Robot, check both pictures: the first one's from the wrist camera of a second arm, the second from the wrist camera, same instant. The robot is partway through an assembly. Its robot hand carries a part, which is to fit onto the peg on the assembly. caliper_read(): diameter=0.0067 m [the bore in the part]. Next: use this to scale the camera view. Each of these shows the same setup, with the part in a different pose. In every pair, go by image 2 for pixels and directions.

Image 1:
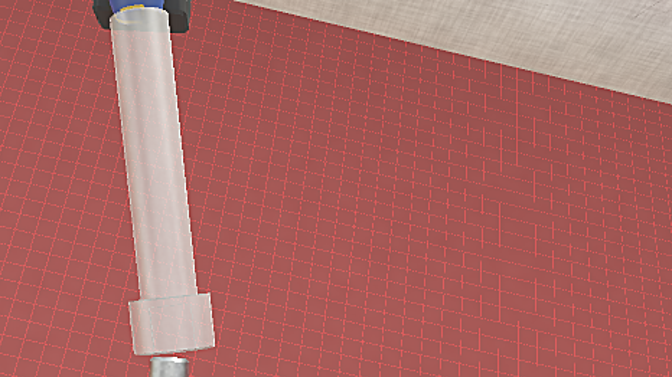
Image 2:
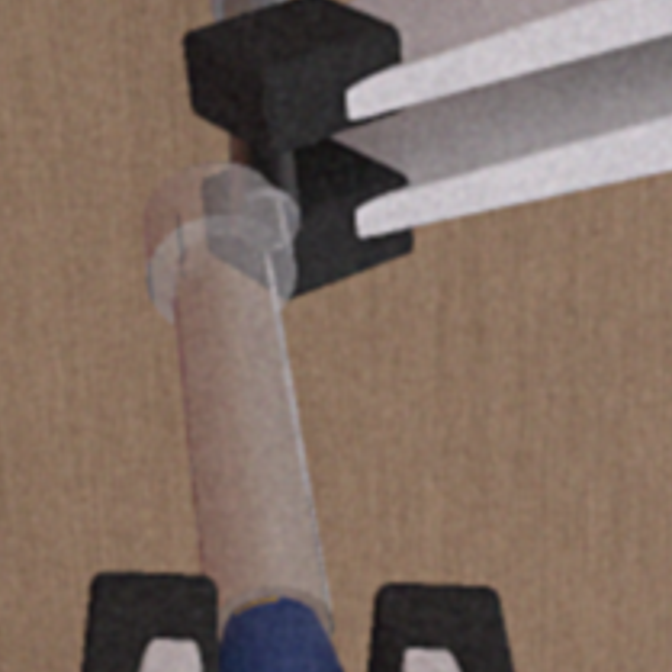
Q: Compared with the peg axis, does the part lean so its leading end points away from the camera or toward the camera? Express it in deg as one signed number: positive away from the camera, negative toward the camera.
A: -9

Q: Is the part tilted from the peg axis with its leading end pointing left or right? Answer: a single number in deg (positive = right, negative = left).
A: -3

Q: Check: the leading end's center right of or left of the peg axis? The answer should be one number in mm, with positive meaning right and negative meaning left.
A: -4.6

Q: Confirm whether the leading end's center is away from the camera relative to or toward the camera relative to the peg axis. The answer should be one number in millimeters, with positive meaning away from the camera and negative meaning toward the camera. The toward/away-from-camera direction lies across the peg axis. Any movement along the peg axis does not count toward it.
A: -0.8

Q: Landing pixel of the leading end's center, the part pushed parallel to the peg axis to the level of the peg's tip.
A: (213, 217)

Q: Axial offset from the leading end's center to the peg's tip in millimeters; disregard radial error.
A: 1.2 mm

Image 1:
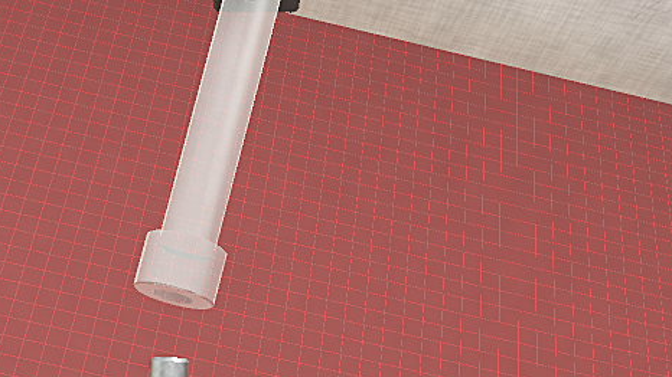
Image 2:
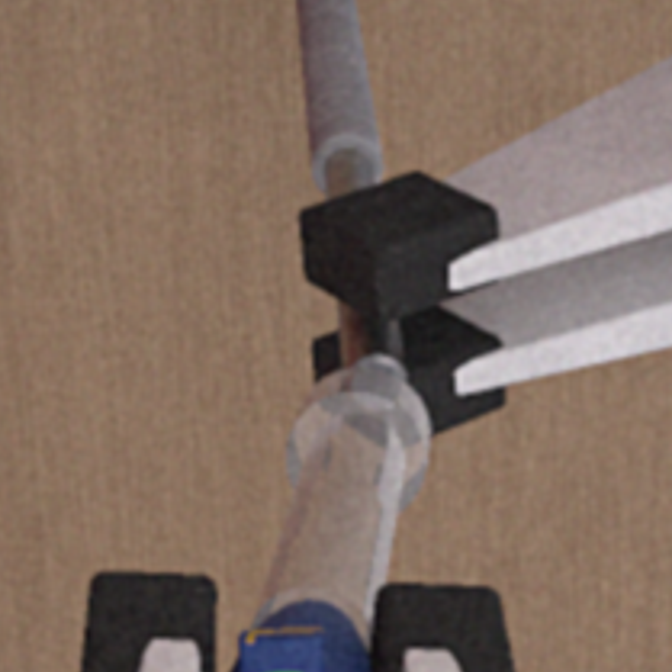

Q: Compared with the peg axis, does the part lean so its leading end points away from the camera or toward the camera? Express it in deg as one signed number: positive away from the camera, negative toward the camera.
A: 13

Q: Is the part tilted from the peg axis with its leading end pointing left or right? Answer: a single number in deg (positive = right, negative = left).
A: 6

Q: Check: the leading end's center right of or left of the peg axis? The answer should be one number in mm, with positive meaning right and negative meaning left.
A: -1.9

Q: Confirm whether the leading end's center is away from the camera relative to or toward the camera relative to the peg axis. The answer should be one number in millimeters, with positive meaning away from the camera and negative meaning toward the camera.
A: -0.3

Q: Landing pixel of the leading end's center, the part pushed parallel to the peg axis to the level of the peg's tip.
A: (357, 386)

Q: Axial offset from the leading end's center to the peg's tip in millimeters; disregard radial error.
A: 9.5 mm

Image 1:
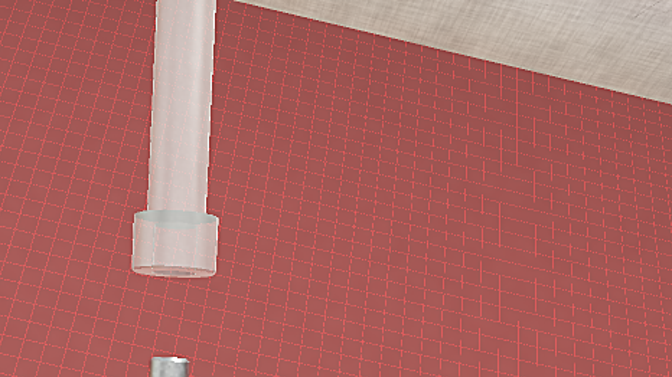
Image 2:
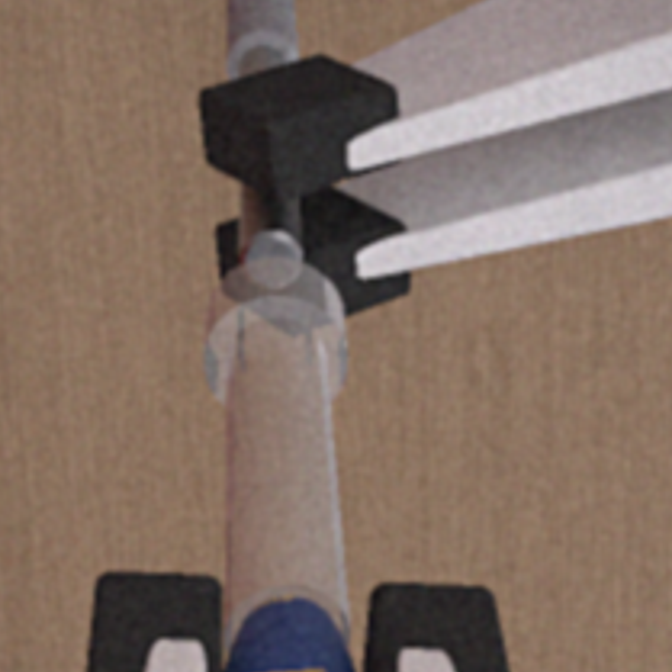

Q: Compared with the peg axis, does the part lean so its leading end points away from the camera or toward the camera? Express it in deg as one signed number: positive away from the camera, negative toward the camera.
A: 0

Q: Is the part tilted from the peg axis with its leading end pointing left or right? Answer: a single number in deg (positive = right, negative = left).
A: 0

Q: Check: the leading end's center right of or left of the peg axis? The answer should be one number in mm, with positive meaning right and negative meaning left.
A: 0.0

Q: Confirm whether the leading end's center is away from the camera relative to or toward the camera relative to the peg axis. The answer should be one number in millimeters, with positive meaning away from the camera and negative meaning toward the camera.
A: 0.0

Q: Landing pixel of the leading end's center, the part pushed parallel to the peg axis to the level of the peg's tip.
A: (271, 262)

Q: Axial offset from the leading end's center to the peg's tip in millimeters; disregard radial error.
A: 13.0 mm

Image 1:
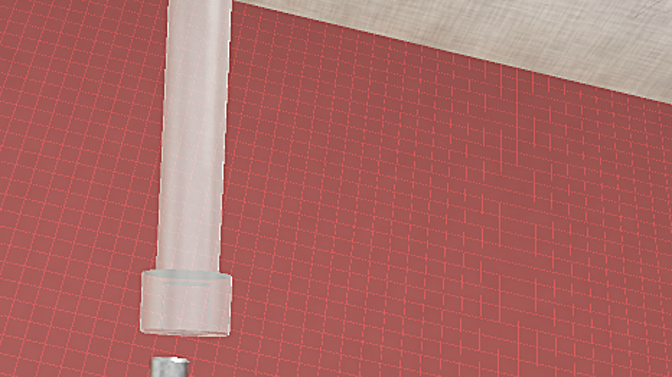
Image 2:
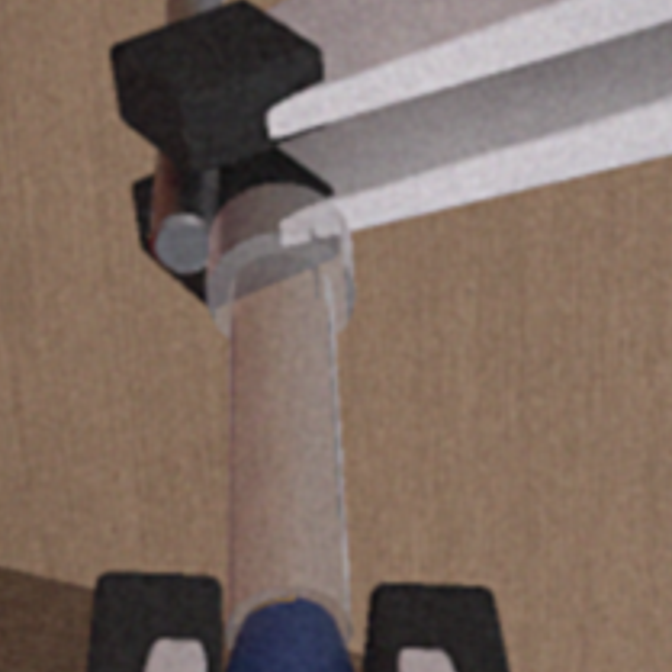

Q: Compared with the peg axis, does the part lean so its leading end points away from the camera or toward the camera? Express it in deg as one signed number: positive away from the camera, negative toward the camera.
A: 0

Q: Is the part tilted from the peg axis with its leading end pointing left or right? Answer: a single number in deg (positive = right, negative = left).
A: 0

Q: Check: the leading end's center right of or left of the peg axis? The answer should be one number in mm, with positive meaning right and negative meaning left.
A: 8.8

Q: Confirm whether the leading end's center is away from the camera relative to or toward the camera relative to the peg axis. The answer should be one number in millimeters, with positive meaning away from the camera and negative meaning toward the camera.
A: -2.5

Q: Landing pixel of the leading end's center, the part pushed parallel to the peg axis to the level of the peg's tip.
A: (279, 225)

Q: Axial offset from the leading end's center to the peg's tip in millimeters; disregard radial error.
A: 3.4 mm

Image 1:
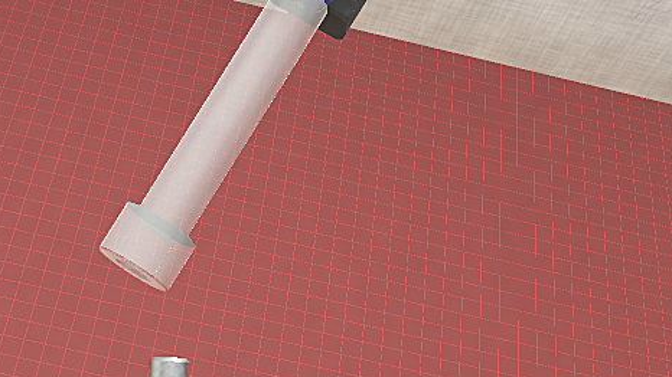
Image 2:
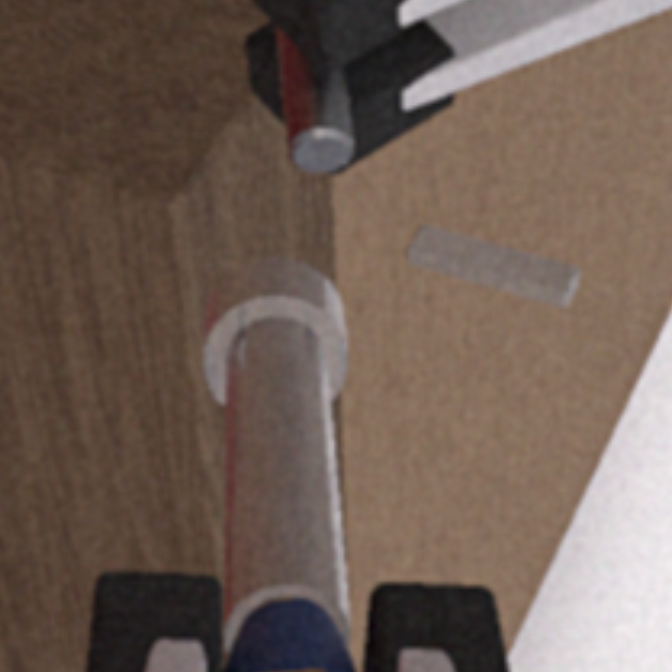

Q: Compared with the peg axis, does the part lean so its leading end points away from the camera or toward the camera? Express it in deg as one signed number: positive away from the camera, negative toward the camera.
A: 29

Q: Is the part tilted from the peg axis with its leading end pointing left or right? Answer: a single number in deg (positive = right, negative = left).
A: 1

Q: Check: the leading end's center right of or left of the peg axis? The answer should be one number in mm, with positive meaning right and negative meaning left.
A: -5.9

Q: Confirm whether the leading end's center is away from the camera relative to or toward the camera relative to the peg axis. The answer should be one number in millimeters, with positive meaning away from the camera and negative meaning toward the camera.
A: 6.2

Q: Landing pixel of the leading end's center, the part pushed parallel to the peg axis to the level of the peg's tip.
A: (263, 202)

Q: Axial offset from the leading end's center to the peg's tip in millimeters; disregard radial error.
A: 13.7 mm

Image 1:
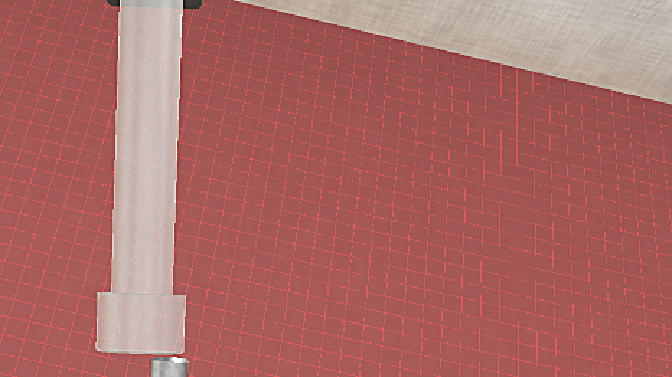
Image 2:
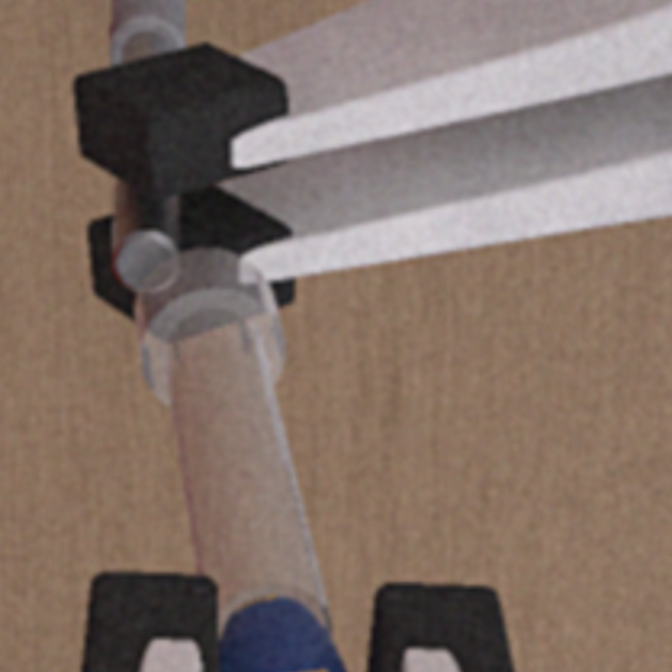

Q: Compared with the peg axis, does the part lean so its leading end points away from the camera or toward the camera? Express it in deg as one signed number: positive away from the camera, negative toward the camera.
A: -1

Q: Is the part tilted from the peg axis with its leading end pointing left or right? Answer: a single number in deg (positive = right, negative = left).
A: -4

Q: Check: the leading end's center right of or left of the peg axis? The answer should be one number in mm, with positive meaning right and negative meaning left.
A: 5.3

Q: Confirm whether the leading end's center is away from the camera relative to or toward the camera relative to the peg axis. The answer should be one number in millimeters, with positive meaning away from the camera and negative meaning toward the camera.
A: 4.5

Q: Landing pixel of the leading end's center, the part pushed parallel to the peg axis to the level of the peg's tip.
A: (204, 308)

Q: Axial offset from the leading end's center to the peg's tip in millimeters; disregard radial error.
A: 0.6 mm
